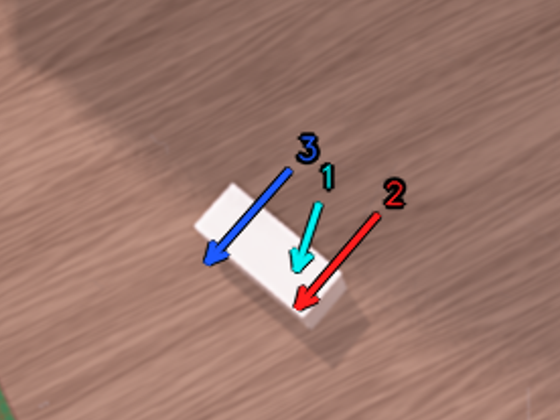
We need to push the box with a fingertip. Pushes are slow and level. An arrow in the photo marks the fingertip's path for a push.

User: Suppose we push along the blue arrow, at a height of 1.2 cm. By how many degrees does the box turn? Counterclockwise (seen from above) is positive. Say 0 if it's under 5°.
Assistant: 58
